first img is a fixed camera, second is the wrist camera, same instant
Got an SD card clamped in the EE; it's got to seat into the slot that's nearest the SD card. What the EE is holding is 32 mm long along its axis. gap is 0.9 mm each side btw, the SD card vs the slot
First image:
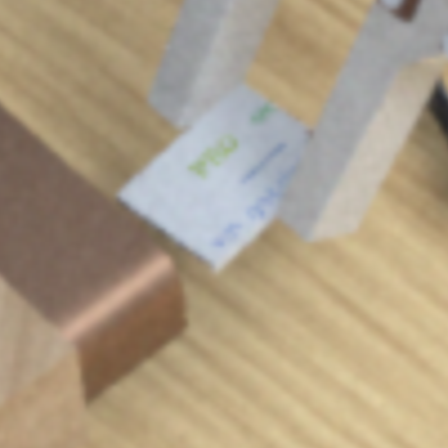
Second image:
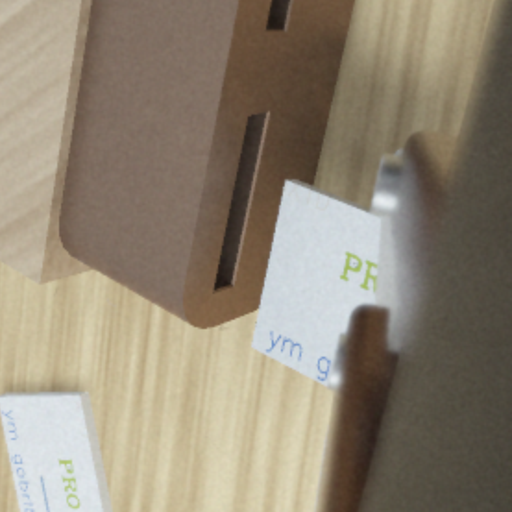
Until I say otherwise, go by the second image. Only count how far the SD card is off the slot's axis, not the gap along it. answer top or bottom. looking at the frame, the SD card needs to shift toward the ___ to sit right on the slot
top

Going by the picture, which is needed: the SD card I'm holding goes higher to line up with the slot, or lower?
higher

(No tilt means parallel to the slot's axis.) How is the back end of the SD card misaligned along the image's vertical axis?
Tilted up

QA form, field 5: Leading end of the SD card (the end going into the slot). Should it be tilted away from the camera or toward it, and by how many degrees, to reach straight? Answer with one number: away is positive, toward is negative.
-5°

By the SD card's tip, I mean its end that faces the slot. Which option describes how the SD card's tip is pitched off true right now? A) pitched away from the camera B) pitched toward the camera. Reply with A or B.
A

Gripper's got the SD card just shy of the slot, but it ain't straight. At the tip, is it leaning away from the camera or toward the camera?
Away

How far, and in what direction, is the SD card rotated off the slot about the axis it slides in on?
5 degrees clockwise

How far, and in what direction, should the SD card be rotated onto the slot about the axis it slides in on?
5 degrees counterclockwise

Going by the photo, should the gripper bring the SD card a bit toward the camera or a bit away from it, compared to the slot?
A bit toward the camera, 3.8 mm.

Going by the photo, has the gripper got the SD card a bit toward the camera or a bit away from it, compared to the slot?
A bit away from the camera, 3.8 mm.

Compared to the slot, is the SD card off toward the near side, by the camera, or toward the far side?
Toward the far side, 3.8 mm.

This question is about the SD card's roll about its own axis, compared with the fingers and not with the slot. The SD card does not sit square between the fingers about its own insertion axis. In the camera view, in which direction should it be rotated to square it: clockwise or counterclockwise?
Counterclockwise

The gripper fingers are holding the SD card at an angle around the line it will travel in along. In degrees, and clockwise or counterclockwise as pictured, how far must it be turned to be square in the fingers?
5 degrees, counterclockwise

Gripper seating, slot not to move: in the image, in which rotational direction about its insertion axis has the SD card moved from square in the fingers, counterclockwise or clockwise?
Clockwise
